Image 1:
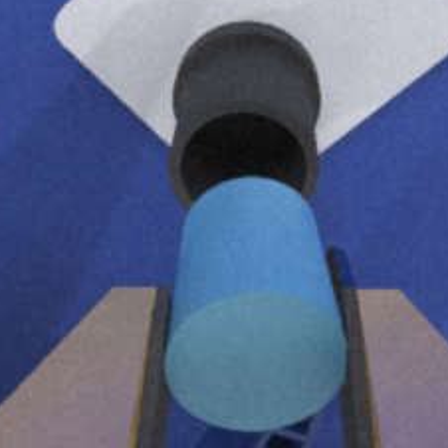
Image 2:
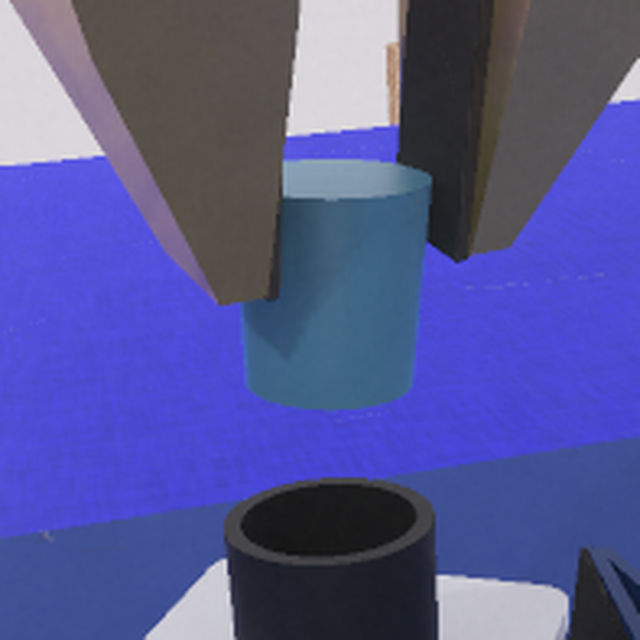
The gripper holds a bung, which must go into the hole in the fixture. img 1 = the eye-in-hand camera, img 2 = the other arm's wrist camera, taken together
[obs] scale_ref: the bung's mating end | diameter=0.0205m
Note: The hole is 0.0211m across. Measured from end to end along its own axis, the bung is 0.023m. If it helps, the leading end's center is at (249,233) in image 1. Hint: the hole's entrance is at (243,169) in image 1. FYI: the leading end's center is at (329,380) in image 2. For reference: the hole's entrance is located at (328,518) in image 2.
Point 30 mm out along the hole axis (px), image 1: (238,294)
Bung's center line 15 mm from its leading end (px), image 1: (254,311)
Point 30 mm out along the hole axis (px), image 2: (311,272)
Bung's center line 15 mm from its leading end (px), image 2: (330,252)
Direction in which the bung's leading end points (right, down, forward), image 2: [0.01, 0.91, 0.41]
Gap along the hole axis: 17.1 mm
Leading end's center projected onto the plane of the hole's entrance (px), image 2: (338,515)
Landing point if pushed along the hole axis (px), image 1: (251,169)
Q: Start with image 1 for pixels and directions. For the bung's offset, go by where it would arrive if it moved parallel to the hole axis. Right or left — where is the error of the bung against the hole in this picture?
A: Right
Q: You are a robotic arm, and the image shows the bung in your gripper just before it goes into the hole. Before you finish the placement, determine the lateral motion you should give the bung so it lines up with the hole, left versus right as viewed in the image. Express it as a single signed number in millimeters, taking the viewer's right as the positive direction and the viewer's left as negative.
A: -1.3 mm
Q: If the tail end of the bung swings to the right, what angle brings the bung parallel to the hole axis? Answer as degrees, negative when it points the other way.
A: -3
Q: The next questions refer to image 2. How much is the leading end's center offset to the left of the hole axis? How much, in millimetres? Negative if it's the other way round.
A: -1.2
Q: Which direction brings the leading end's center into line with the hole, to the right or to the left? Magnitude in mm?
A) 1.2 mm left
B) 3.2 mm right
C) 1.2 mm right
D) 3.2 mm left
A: A
